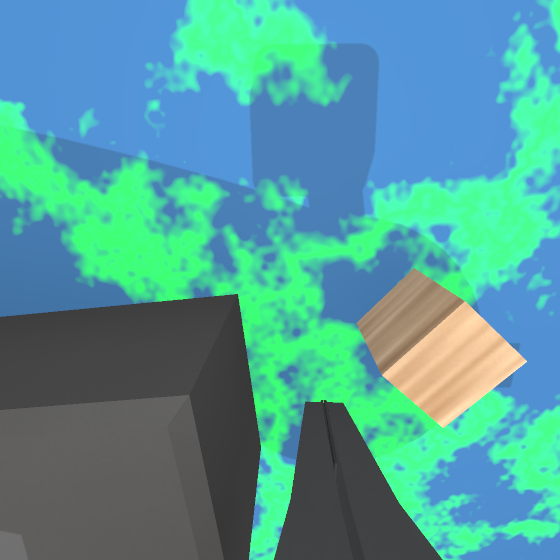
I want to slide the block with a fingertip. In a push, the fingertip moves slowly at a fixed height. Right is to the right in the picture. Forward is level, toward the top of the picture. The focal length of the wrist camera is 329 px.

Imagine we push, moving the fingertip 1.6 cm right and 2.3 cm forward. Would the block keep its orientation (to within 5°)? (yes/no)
no

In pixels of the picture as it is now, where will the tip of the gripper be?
[387, 343]
